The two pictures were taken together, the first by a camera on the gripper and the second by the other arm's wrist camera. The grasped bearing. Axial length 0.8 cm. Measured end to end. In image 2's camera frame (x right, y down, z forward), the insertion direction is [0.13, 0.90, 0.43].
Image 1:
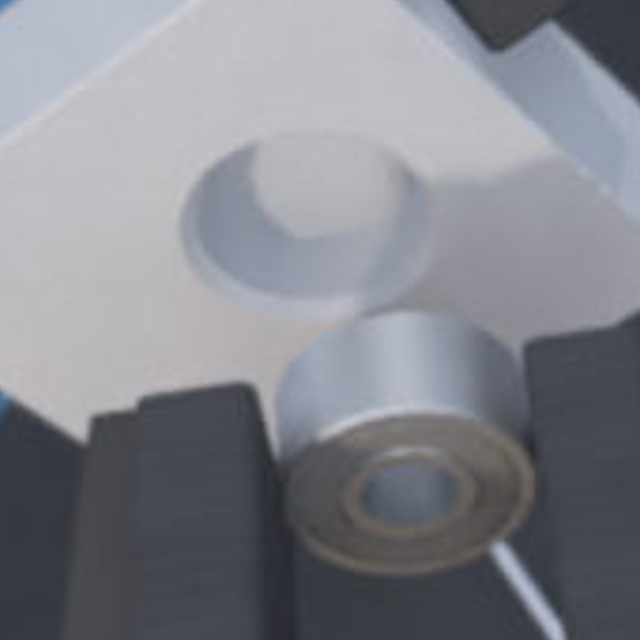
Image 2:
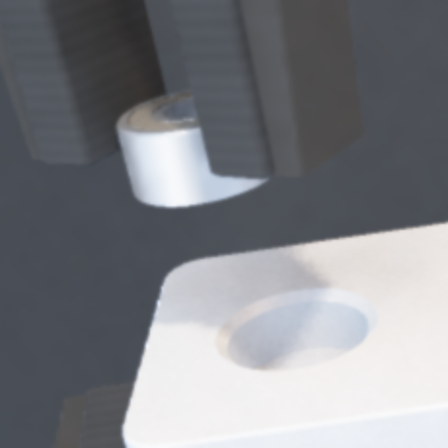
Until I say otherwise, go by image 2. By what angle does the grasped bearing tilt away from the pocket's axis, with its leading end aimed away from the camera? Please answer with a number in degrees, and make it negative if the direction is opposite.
-1

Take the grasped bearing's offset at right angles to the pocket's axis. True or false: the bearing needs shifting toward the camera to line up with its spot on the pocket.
True

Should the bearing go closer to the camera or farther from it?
Closer
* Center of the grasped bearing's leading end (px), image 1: (400, 399)
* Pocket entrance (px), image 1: (312, 229)
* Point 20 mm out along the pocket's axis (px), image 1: (319, 439)
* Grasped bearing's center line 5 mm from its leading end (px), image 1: (406, 458)
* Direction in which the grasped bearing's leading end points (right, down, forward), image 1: [-0.11, -0.67, 0.74]
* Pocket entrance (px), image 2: (296, 327)
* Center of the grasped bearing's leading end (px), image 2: (207, 176)
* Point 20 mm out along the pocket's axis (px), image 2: (266, 171)
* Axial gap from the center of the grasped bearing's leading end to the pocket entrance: 20.2 mm
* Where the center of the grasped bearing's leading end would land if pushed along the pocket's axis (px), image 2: (241, 333)
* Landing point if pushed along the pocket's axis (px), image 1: (386, 188)

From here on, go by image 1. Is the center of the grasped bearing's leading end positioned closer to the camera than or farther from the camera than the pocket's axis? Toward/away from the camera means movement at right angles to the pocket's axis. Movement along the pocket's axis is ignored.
Closer

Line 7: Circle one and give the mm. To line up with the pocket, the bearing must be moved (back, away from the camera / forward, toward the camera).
Back, away from the camera, 3.8 mm

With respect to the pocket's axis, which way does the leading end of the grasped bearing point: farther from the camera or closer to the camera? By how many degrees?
0 deg
